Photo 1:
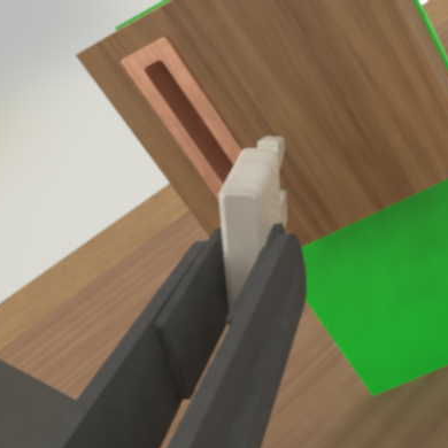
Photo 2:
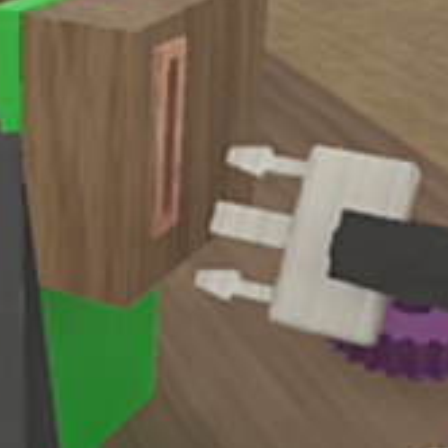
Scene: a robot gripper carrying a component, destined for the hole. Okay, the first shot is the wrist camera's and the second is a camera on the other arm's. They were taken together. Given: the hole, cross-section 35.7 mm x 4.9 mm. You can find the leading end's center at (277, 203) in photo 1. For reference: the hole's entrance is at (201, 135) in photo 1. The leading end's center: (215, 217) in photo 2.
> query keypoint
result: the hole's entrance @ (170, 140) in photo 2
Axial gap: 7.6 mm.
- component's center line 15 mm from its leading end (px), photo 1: (267, 231)
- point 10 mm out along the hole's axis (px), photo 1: (189, 150)
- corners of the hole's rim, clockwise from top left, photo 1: (142, 68), (161, 58), (255, 196), (237, 205)
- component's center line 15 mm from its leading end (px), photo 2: (280, 231)
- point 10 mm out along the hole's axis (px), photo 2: (213, 148)
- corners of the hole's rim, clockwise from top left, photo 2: (168, 61), (179, 55), (171, 213), (161, 221)
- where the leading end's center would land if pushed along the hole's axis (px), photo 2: (184, 210)
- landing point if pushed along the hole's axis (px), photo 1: (283, 190)
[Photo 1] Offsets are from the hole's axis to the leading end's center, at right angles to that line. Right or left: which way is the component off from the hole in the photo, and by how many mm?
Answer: Right, 16.7 mm
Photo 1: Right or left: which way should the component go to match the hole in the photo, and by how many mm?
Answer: Left, 16.7 mm
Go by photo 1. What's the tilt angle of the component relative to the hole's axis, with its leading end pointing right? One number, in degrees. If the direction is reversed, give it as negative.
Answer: -2.4
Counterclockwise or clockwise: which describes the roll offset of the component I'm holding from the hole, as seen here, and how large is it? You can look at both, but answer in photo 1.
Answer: Clockwise, 30.3°.
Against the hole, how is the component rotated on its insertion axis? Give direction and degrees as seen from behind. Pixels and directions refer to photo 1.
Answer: Clockwise 30.3°
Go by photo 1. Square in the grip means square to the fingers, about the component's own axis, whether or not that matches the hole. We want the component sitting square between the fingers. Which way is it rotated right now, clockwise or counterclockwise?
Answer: Right now it's rotated clockwise, by 9.4°.
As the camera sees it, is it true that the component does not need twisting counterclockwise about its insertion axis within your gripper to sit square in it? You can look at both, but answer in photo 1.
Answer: No
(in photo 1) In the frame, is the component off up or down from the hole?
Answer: down
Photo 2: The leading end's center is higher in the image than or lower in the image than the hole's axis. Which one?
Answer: lower
